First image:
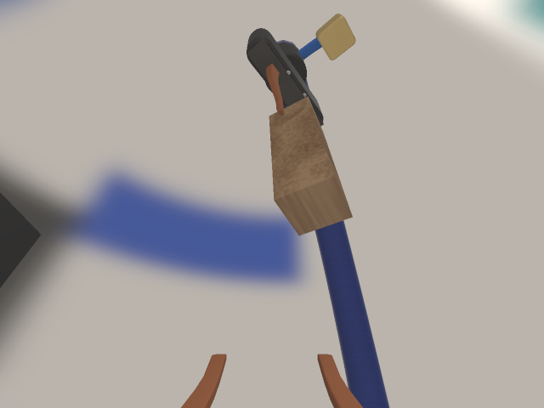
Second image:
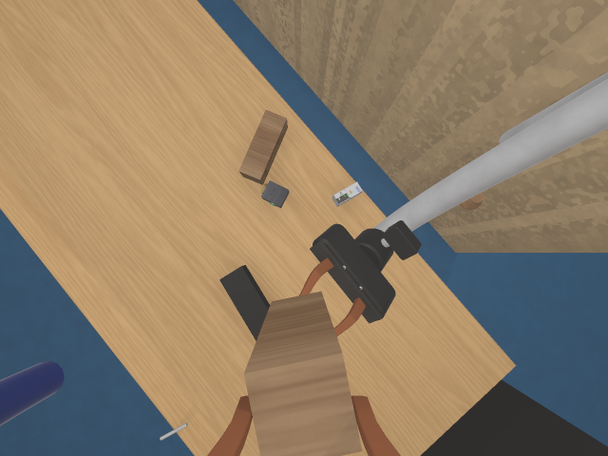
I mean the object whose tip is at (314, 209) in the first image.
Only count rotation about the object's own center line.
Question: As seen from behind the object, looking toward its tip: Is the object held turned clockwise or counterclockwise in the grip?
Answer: Counterclockwise
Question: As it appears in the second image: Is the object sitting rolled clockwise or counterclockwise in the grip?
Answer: Counterclockwise
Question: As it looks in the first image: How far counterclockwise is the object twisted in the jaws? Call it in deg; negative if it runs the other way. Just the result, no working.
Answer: -11
